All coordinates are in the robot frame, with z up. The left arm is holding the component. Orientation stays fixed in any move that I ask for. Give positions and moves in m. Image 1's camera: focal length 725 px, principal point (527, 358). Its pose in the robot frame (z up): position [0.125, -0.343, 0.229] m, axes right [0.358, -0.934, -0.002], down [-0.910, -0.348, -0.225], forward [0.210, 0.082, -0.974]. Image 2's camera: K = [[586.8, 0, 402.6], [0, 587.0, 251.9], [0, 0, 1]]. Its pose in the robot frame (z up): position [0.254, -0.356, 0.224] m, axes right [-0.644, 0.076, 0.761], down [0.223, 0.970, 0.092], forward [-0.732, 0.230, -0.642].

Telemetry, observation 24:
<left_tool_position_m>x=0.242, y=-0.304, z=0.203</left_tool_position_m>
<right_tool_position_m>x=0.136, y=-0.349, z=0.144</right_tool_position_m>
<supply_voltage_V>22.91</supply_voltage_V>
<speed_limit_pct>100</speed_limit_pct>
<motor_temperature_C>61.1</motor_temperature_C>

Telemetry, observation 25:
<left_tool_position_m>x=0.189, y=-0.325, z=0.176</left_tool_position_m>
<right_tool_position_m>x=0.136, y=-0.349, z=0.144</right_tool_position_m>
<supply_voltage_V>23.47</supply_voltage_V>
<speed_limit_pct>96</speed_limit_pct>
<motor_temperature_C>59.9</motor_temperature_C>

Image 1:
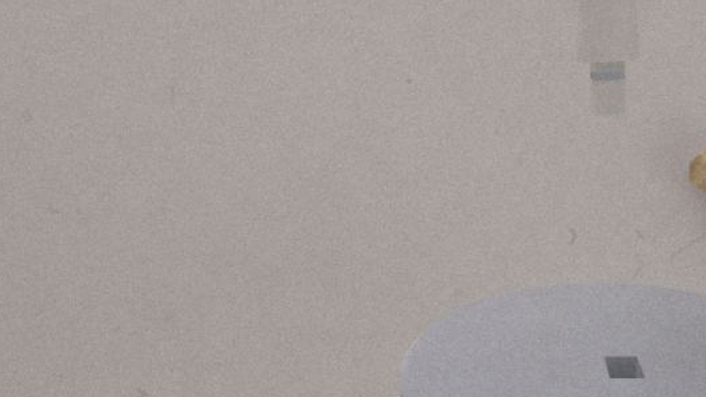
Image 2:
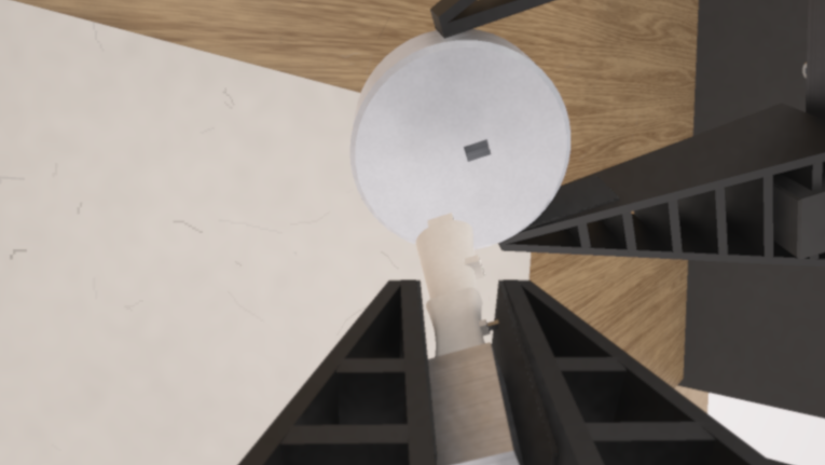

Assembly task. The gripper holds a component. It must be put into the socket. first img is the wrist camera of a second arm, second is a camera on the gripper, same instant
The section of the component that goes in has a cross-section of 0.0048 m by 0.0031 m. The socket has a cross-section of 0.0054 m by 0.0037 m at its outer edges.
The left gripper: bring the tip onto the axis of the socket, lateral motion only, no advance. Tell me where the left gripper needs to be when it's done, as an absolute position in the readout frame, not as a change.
x=0.183, y=-0.329, z=0.184
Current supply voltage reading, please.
23.47 V
